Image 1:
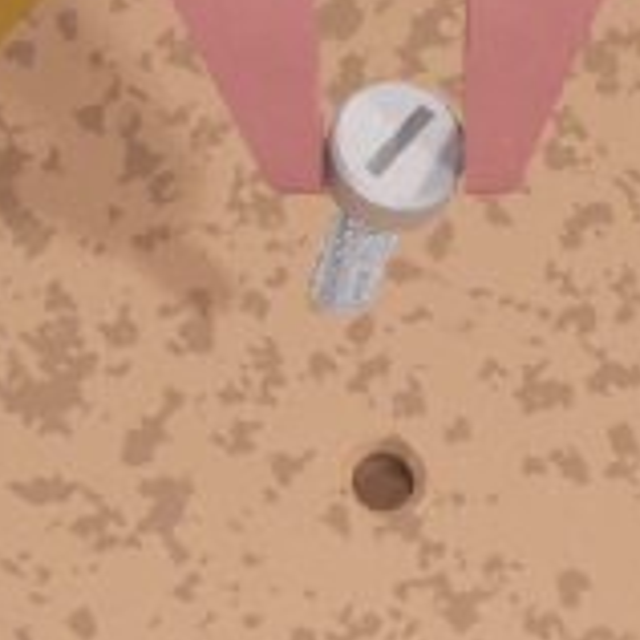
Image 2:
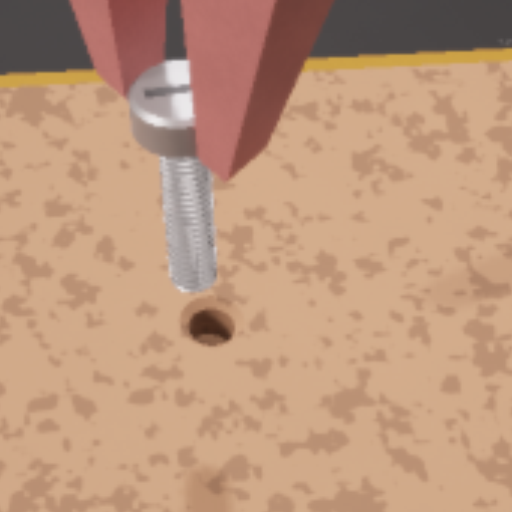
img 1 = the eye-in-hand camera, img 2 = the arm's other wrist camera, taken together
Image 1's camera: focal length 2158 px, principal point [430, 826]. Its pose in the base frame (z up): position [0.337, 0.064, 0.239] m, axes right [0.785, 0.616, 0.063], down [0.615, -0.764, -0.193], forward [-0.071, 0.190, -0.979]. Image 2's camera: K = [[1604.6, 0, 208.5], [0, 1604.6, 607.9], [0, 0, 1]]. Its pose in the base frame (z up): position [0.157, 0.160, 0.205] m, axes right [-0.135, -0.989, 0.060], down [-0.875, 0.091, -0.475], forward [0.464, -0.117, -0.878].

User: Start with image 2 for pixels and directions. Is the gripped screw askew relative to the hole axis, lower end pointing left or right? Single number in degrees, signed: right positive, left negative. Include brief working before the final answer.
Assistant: Lower end at [193, 277]
20 mm back along its center line: [183, 146]
If it were straight, that would be at [203, 160]
The difference has a component of 20.6 px left
At about 8.88 px/mm, that's 20.6 / 8.88 = 2.3 mm
Its top leans asin(2.3 / 20) = 7° that way, so its lower end points right
Answer: 7

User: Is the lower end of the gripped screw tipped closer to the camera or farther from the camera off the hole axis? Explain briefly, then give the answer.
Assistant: If it were straight, the gripped screw would be seen about 40° from end-on
It's seen about 47° from end-on
Its top leans 47 - 40 = 7° farther from the camera, so its lower end points closer to the camera
Answer: Closer

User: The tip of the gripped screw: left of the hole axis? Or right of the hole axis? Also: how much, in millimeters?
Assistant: 2.9 mm left

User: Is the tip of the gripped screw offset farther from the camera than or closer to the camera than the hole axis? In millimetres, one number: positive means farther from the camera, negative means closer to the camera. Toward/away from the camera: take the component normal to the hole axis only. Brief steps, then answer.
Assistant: Image 2: lower end at [193, 277], hole at [212, 321]
Image 1: lower end at [339, 286], hole at [383, 477]
Let g be the gap along the axis, d the offset away from image 2's camera, and s the offset to the right in image 2
s ≈ -2.9 mm
In image 2 it looks 5.1 mm out along the axis: 0.63 g + 0.78 d + 0.01 s = 5.1
In image 1 it looks 17.0 mm out along the axis: 0.35 g - 0.65 d - 0.68 s = 17.0
Solving: g = 22.1 mm, d = -11.2 mm
Answer: -11.2
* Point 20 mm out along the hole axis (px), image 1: [392, 402]
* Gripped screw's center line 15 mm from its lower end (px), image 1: [370, 212]
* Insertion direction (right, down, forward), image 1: [-0.06, 0.19, 0.98]
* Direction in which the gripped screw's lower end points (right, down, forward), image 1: [-0.22, 0.18, 0.96]
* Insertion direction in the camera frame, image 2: [-0.06, 0.48, 0.88]
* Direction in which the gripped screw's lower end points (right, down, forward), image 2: [0.05, 0.57, 0.82]
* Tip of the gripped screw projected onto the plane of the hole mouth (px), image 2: [185, 385]
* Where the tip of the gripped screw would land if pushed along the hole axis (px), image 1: [334, 380]
